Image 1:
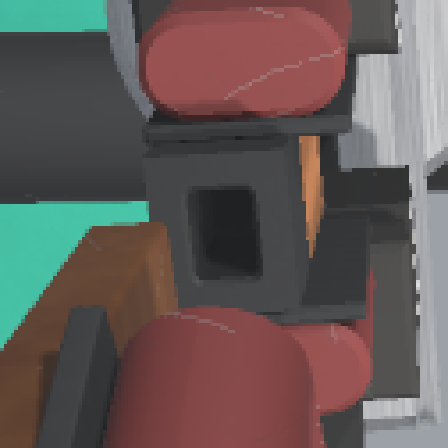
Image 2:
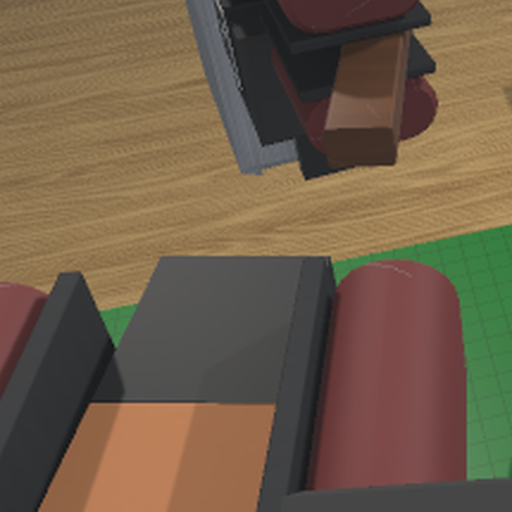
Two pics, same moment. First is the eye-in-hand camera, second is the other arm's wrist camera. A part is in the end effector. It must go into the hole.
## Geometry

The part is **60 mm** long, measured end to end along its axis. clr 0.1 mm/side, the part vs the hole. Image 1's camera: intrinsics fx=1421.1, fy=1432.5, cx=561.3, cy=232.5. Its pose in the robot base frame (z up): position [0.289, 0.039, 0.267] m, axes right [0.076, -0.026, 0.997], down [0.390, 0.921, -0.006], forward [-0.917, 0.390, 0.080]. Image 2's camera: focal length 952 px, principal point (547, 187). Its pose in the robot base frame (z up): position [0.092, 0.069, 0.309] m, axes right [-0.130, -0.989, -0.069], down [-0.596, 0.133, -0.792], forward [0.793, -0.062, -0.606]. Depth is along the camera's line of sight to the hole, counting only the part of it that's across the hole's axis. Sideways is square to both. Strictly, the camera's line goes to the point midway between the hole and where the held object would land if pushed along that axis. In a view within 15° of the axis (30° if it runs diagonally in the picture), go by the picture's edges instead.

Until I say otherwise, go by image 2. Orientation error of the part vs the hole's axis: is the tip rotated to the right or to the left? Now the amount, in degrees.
Right, 3 degrees
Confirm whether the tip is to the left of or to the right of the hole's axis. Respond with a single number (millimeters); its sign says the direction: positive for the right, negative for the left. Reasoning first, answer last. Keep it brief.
Tip at (360, 148), hole at (260, 305)
Gap along the axis ≈ 28.9 mm
Pushed straight in, it lands at (310, 323)
Its miss has a component of 53.8 px to the right
Scale that way ≈ 10.46 px/mm
Offset = 53.8 / 10.46 = 5.1 mm
Answer: 5.1
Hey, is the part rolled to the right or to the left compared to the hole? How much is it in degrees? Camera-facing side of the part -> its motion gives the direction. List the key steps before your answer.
Across its tip, its midline runs from (325, 149) to (394, 147)
Matched to the hole, that would run from (325, 150) to (394, 146)
So it's rolled about 1° to the right
Answer: Right, 1 degree
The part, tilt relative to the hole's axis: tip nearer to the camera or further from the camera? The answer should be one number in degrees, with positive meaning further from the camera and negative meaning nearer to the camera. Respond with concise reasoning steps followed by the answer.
Tip at (360, 148)
20 mm back along its center line: (373, 67)
If it were straight, that would be at (384, 62)
The difference has a component of 7.9 px further from the camera
At about 5.99 px/mm, that's 7.9 / 5.99 = 1.3 mm
Its back end leans asin(1.3 / 20) = 4° that way, so its tip points nearer to the camera
Answer: -4
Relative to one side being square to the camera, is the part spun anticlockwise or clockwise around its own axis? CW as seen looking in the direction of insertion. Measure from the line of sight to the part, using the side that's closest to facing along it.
Clockwise
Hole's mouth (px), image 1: (222, 235)
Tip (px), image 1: (134, 277)
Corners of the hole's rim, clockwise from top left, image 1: (184, 192), (250, 188), (259, 277), (194, 281)
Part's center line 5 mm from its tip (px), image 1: (119, 302)
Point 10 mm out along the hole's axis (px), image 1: (208, 264)
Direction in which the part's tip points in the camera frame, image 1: [-0.07, -0.33, 0.94]
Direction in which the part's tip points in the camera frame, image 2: [0.06, 0.60, -0.80]
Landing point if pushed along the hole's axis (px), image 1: (189, 190)
